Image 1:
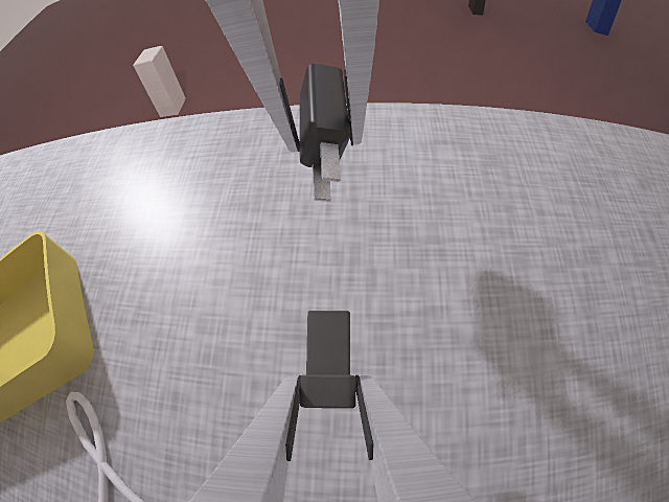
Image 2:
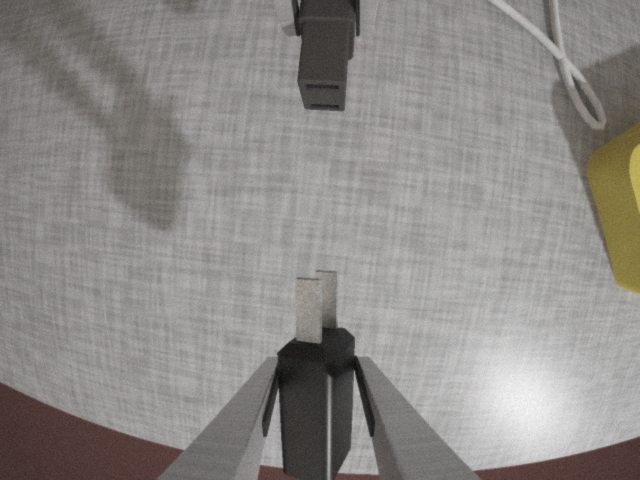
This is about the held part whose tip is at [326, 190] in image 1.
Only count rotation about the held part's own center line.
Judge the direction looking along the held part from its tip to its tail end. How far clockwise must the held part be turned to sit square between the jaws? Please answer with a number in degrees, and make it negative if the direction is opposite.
-21
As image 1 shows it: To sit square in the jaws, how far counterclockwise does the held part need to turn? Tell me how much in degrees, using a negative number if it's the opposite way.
21
